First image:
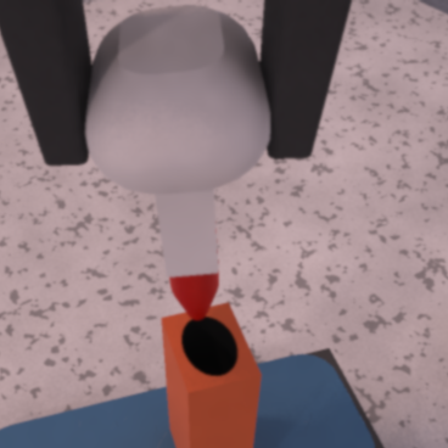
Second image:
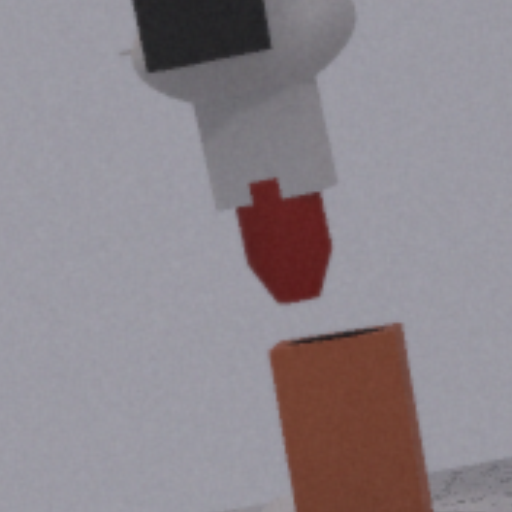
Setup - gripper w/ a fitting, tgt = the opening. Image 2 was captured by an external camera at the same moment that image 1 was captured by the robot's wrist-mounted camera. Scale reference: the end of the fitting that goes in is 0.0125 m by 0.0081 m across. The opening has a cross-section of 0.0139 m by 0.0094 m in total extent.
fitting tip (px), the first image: (197, 306)
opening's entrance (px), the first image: (209, 345)
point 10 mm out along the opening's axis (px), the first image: (209, 306)
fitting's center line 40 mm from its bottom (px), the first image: (174, 79)
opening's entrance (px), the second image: (335, 336)
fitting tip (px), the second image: (299, 300)
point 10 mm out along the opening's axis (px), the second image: (324, 265)
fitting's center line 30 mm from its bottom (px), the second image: (254, 89)
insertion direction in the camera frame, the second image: [0.18, 0.98, 0.07]
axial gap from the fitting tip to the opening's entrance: 6 mm
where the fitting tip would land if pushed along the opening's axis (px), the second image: (306, 341)
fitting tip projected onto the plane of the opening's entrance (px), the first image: (197, 329)
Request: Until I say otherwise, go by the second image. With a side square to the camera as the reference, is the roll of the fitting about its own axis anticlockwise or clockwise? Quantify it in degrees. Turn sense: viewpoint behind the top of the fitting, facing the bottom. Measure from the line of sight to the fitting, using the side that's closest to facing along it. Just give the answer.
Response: clockwise, 22 degrees
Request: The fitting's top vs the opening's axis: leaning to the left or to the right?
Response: left
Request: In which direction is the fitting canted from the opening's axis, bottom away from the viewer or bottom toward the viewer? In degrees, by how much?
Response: away, 3 degrees
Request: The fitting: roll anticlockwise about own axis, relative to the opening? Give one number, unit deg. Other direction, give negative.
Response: -14
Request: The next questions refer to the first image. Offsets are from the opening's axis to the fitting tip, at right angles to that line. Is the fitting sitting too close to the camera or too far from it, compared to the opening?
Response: Too far
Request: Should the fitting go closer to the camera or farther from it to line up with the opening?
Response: Closer
